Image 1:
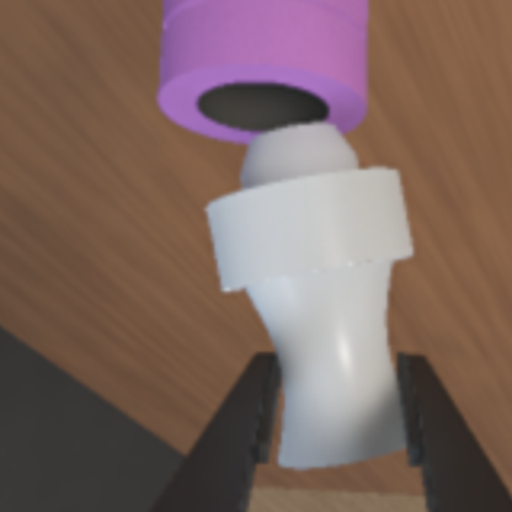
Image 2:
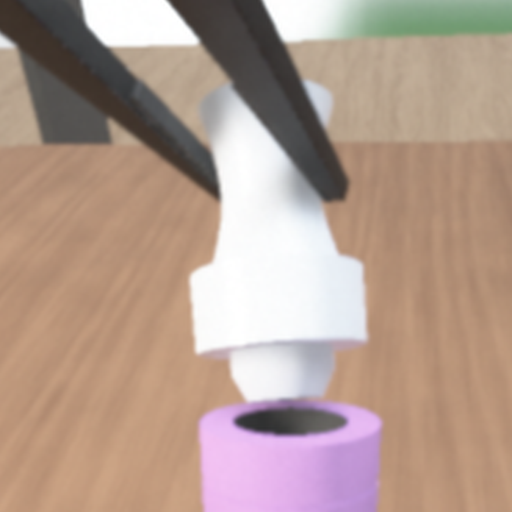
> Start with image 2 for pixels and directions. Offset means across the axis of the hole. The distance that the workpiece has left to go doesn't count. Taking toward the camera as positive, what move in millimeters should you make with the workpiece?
7.4 mm
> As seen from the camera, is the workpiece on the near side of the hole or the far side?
far
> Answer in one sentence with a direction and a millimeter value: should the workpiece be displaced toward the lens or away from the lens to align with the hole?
It should be displaced 7.4 mm toward the lens.
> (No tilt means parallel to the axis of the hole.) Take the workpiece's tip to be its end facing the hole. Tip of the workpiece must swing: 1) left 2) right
1
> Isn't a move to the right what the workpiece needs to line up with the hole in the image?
Yes
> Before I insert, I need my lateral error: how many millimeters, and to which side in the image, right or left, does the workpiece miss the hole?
1.1 mm, left
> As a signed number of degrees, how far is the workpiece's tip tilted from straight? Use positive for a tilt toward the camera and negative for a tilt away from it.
+15°
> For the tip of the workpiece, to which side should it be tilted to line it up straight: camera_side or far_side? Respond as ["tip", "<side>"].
["tip", "far_side"]
